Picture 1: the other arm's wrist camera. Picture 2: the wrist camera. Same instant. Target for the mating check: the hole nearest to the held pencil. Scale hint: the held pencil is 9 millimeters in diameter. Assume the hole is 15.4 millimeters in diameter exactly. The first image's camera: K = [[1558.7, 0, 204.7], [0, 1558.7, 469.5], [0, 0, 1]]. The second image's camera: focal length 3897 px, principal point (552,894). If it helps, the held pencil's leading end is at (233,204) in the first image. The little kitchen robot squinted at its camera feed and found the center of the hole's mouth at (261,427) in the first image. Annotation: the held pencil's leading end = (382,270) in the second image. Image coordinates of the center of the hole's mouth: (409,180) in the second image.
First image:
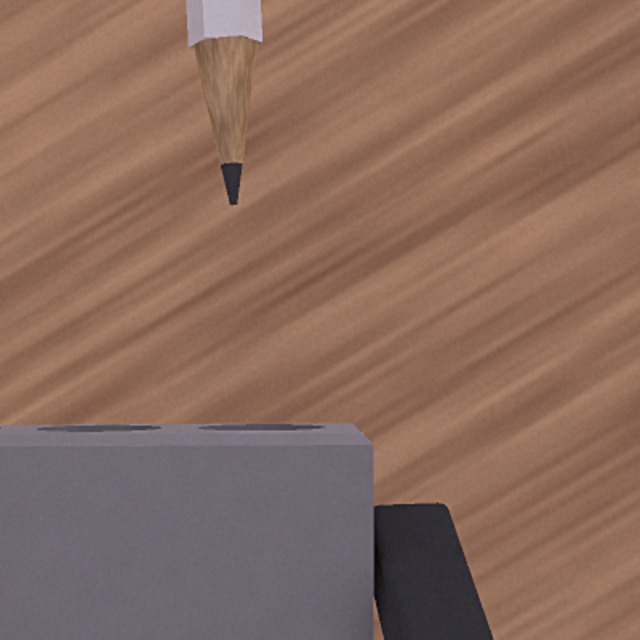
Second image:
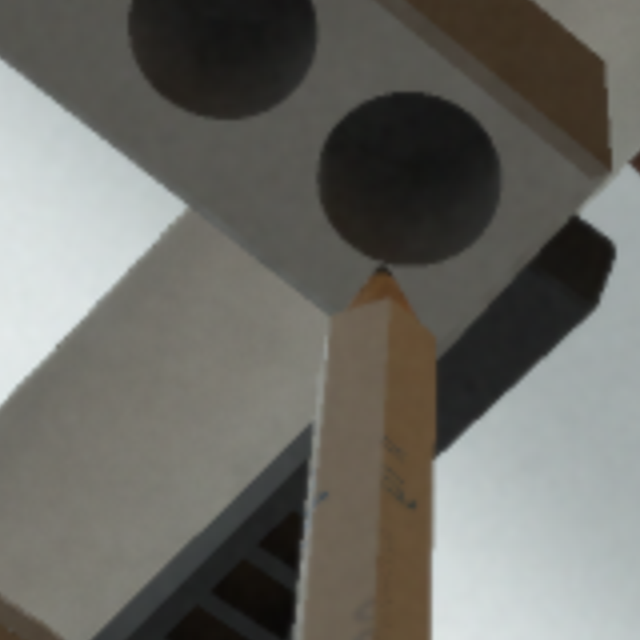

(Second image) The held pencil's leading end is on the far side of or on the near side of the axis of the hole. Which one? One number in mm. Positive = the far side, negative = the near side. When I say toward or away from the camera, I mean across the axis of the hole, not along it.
-3
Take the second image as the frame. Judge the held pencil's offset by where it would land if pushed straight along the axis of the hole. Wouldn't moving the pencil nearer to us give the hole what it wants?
No
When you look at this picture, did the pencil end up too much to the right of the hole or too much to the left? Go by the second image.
left
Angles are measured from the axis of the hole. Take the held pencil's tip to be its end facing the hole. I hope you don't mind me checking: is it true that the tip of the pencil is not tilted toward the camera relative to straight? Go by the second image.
Yes
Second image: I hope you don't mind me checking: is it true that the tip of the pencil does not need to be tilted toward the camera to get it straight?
No
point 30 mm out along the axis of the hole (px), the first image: (260,176)
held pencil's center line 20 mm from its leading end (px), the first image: (225,38)
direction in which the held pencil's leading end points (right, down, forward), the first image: [0.05, 1.00, 0.01]
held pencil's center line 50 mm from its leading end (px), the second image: (368,514)
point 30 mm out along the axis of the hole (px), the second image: (401,327)
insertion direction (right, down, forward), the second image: [-0.01, -0.53, 0.85]
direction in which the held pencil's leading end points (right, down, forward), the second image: [-0.02, -0.46, 0.89]
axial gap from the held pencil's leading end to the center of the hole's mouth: 27 mm
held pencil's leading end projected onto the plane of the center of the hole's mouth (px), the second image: (391,141)
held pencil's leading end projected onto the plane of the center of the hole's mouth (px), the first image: (235,426)
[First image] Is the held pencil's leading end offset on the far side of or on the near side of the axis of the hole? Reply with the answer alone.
far side
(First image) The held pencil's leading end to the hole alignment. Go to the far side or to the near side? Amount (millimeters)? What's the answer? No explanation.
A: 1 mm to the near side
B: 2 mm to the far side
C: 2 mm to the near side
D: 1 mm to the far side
C
